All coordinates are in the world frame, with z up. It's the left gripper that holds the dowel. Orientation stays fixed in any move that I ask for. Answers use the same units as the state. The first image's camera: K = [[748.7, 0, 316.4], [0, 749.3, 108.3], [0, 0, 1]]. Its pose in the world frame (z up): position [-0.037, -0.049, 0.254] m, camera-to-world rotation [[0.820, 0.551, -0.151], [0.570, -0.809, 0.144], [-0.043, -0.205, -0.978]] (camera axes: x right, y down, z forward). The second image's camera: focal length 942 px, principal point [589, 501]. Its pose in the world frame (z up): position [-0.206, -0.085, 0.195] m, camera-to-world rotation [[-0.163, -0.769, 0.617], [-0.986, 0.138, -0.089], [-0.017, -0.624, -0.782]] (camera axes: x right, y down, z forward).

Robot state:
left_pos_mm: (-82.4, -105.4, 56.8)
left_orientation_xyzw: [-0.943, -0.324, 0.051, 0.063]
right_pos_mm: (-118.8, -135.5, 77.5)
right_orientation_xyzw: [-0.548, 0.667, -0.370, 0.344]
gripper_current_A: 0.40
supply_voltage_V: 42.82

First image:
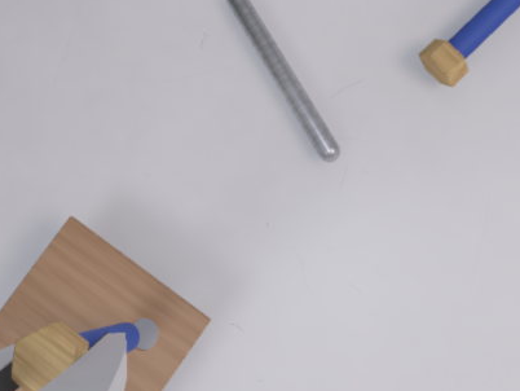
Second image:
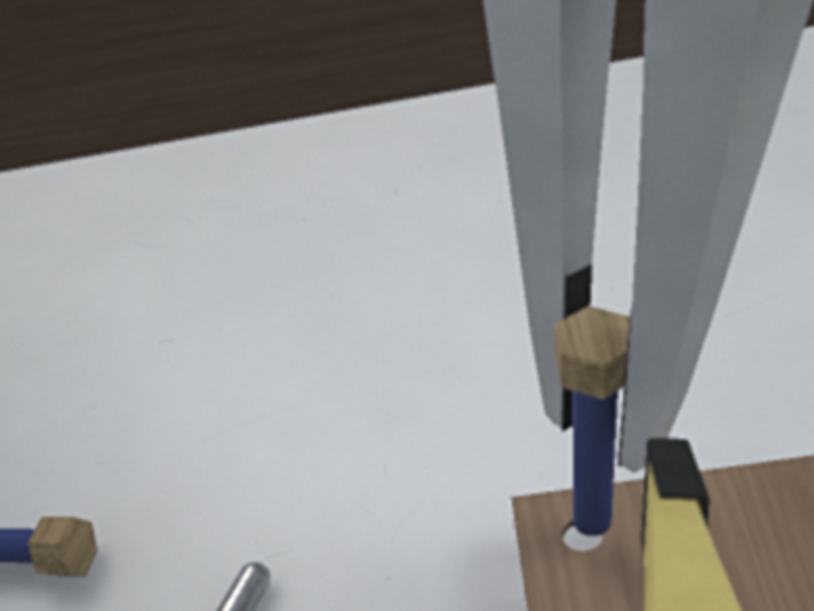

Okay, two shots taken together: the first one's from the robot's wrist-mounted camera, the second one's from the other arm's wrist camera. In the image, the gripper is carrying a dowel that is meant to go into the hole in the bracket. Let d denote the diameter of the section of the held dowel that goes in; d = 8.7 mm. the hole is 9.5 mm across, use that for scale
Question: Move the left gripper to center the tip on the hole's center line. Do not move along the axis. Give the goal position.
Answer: (-79.9, -103.4, 56.8)
